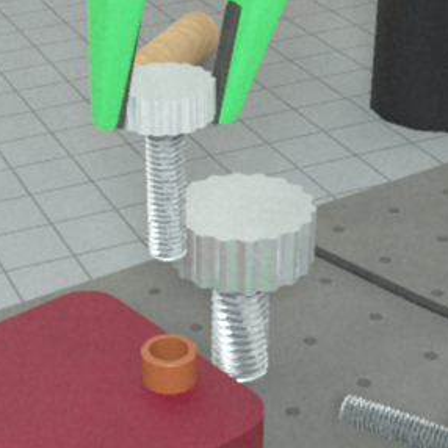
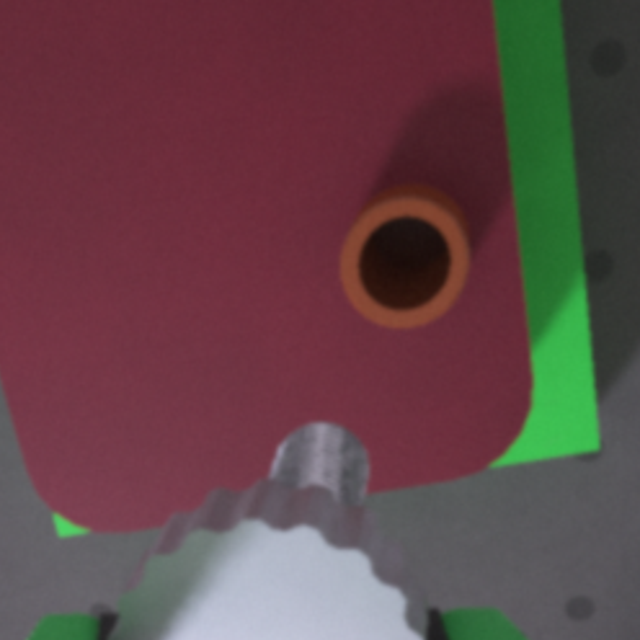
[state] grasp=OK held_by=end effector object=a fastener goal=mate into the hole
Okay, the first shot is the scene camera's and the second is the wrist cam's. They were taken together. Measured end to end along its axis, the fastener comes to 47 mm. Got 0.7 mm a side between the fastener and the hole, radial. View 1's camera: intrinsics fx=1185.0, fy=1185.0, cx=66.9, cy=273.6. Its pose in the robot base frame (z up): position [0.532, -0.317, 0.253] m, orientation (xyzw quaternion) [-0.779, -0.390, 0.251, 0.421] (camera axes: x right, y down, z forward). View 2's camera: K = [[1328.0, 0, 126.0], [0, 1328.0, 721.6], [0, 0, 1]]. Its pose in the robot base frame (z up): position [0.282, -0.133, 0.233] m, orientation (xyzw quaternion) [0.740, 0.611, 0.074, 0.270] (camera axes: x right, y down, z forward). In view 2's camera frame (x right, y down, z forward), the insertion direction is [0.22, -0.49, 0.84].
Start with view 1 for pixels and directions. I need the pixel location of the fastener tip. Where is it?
(167, 252)
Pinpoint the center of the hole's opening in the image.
(169, 349)
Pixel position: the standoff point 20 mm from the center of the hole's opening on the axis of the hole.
(167, 289)
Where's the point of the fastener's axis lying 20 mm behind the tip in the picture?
(166, 182)
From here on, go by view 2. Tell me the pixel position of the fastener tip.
(322, 466)
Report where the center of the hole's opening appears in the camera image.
(404, 264)
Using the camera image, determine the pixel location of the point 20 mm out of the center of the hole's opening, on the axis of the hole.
(396, 299)
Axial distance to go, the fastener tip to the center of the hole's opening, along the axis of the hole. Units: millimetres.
40.3 mm
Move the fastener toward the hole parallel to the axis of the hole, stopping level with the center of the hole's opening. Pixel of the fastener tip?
(352, 365)
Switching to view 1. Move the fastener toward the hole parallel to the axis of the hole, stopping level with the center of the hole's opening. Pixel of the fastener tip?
(170, 378)
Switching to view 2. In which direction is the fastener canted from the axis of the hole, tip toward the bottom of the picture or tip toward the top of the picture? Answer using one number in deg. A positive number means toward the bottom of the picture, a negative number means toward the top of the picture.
0
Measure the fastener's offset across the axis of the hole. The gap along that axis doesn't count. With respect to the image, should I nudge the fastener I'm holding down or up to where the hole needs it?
up
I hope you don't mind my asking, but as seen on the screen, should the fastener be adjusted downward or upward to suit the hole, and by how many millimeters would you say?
Upward, 12.9 mm
